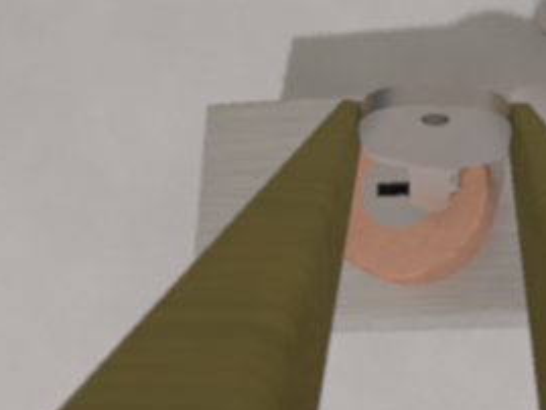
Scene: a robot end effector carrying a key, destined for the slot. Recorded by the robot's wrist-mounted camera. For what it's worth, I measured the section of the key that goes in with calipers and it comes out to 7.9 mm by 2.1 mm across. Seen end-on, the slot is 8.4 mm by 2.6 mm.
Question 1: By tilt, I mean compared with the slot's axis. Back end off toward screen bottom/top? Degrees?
Toward screen top, 9°
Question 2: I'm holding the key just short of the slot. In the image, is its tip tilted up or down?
Down
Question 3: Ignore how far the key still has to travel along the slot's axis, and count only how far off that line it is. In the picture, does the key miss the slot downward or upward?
It misses downward in the picture.
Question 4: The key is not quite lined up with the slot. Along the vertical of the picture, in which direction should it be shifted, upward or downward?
Upward
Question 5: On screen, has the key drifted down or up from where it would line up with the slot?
Down
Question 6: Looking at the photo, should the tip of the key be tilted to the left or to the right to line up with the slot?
To the right.
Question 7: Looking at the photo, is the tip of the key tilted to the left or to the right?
To the left.
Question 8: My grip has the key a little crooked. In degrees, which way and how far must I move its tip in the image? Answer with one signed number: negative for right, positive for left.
-12°
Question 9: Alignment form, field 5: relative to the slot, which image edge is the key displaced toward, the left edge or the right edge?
Right edge
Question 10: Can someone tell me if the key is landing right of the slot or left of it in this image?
It's landing right of it.
